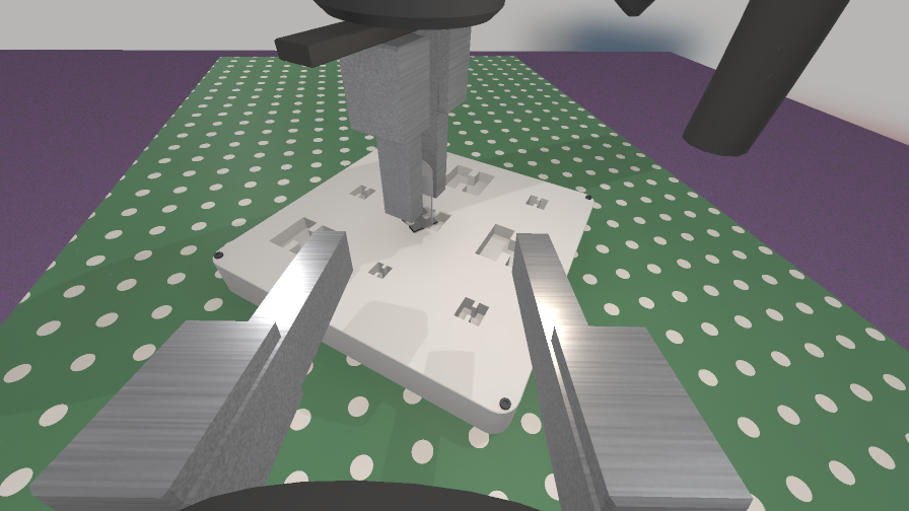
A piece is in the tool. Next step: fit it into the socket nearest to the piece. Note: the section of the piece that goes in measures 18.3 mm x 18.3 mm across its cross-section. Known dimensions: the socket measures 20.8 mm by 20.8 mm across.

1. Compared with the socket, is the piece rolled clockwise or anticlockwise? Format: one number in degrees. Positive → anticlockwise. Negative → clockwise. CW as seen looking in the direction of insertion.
-27
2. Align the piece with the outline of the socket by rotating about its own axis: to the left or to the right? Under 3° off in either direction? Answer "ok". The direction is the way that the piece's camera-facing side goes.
right
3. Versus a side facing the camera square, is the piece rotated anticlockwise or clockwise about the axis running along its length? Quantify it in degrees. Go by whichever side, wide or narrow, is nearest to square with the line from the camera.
anticlockwise, 30°
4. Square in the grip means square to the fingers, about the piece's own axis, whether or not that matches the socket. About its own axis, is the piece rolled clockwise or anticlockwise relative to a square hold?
clockwise
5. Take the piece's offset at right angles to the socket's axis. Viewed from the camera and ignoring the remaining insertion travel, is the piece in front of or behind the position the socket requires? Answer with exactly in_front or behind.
in_front
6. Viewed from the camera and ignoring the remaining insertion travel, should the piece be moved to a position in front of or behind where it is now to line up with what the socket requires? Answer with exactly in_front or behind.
behind
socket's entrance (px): (431, 217)
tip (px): (418, 227)
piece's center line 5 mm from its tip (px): (418, 221)
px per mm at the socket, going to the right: 1.4
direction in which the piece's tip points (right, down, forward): [-0.05, 0.70, 0.71]
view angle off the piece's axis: 50°
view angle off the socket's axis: 52°
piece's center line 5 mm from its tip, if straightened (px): (418, 221)
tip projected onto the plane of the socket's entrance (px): (418, 229)
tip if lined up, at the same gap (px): (431, 214)
